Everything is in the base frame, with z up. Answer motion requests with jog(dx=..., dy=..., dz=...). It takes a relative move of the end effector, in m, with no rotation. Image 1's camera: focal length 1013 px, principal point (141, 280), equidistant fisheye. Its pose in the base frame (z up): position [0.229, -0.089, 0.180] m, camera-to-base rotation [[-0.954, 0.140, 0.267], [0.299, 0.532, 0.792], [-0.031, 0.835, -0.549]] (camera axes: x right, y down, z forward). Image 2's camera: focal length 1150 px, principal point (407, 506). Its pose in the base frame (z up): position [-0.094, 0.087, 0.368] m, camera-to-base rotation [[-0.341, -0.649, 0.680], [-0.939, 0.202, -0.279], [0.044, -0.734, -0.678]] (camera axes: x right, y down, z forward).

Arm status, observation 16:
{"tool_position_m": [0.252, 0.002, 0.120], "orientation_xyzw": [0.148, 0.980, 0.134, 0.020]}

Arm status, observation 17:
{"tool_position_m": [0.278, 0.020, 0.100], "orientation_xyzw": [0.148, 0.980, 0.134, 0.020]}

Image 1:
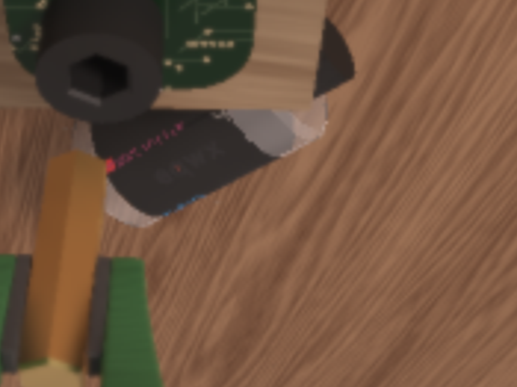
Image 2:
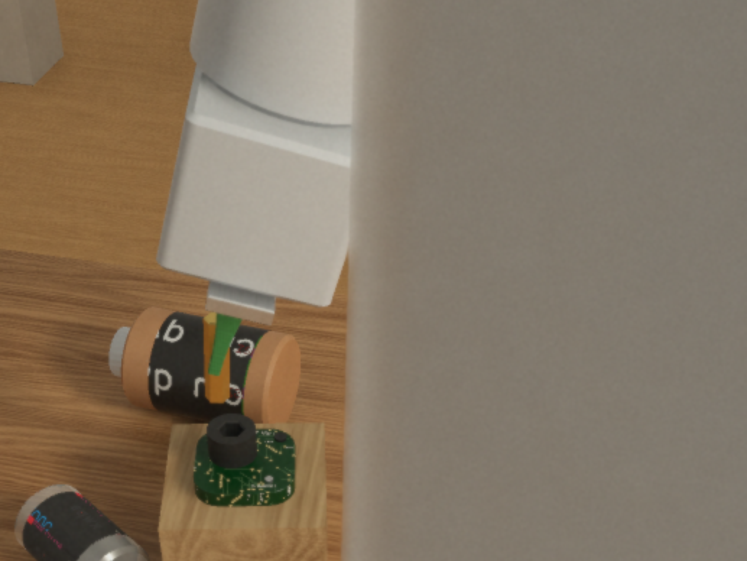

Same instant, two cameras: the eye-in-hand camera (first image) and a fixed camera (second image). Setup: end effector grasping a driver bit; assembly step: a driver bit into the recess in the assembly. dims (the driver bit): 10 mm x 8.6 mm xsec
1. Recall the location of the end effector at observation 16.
[0.252, 0.002, 0.120]
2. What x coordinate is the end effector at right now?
0.278 m
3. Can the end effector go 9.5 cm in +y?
jog(dx=0.000, dy=0.095, dz=0.000)
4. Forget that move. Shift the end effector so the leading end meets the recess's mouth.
jog(dx=-0.004, dy=-0.004, dz=-0.014)
